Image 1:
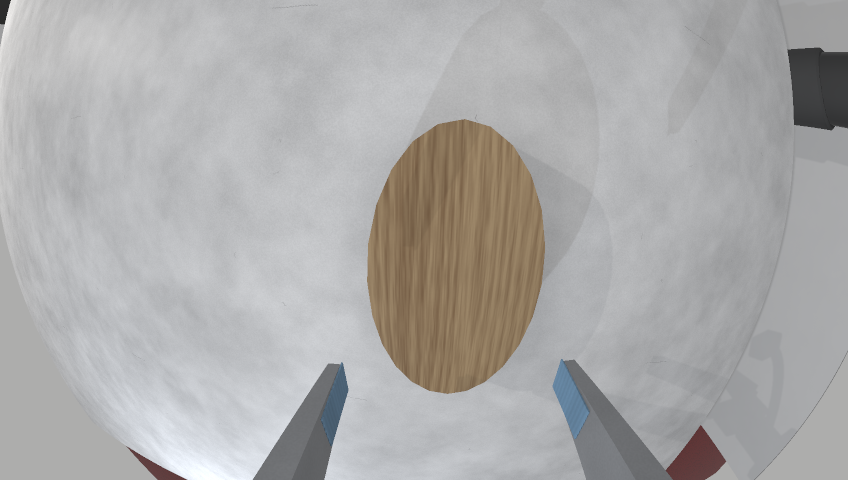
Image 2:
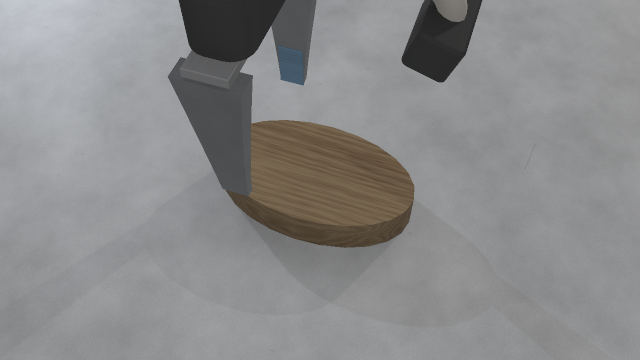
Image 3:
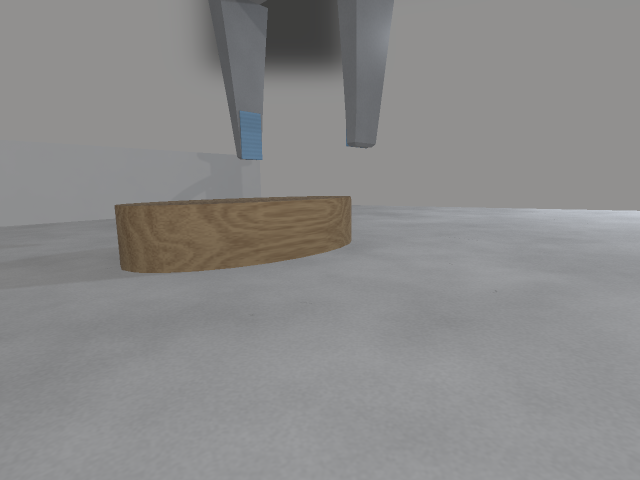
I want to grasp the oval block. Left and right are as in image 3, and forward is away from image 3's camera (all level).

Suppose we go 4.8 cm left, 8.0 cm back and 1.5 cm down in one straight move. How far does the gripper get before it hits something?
All the way
